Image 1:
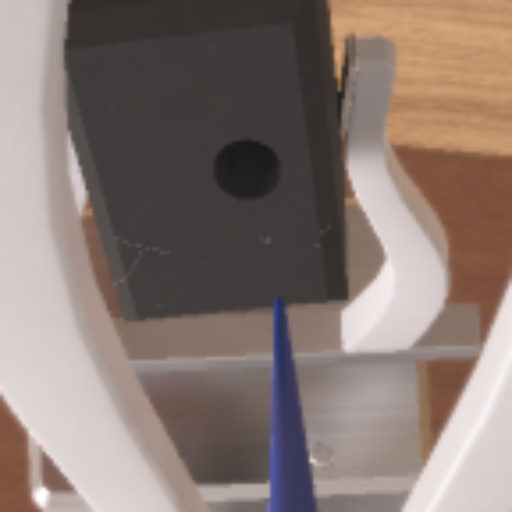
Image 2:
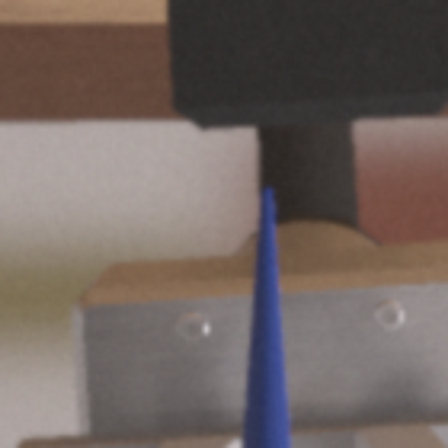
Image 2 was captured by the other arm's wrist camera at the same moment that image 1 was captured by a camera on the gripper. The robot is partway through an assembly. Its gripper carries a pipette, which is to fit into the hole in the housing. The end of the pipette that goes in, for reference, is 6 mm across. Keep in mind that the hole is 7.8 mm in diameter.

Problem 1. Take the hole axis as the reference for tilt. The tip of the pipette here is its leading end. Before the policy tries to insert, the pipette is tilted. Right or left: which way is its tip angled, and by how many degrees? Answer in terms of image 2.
Right, 3 degrees
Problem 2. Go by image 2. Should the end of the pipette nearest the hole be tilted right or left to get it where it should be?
left
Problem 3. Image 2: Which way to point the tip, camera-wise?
Toward the camera.
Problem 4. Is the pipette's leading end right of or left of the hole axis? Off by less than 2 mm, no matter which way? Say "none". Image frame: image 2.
Left
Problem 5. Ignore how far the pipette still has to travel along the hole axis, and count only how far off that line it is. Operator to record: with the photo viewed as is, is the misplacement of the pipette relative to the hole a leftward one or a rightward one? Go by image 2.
Leftward
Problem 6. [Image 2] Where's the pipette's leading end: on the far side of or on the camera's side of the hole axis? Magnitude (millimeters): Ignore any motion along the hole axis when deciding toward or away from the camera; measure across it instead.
12.3 mm to the camera's side
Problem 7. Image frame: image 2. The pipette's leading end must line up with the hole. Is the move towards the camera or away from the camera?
Away
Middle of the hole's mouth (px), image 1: (247, 170)
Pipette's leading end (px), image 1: (279, 300)
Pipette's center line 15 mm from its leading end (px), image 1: (286, 408)
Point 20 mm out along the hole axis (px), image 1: (244, 294)
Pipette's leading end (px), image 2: (266, 188)
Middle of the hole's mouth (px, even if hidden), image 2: (297, 120)
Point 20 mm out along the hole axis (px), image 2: (308, 292)
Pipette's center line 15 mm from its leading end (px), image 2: (266, 332)
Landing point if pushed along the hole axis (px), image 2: (262, 125)
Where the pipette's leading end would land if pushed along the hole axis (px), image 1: (279, 260)
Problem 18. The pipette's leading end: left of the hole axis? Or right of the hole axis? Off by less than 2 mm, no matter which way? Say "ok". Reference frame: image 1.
Right
